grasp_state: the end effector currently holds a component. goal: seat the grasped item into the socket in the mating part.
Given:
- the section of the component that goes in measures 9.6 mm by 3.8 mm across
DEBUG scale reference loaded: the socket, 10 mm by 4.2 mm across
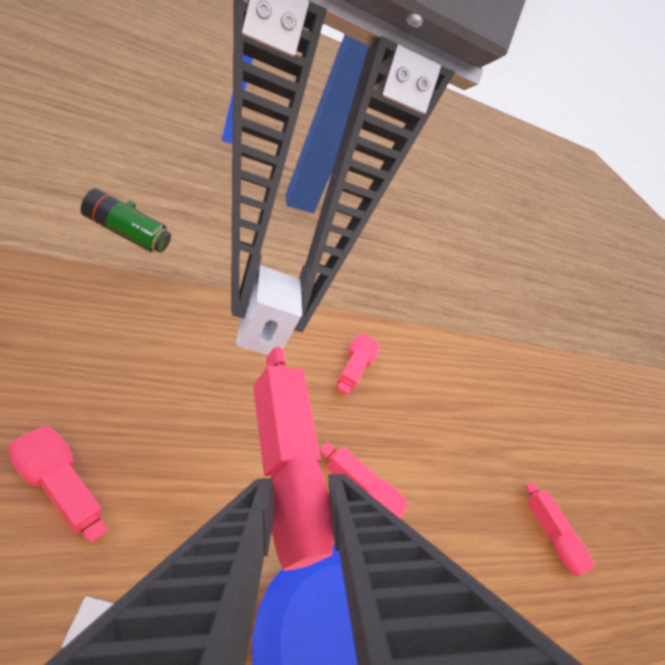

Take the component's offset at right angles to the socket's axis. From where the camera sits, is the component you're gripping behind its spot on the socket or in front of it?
Behind
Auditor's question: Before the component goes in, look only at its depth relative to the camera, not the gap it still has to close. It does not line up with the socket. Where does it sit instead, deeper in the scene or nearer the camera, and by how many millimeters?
Deeper in the scene, 1.6 mm
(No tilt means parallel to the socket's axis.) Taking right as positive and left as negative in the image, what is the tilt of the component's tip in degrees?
-9°
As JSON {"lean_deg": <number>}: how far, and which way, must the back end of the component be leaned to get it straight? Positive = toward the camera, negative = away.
{"lean_deg": 16}
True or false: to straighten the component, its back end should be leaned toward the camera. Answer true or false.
true
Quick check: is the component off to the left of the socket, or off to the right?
It's off to the right.
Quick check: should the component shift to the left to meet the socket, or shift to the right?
It should shift to the left.
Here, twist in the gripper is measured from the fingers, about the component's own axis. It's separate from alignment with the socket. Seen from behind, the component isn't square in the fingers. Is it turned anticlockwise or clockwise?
clockwise
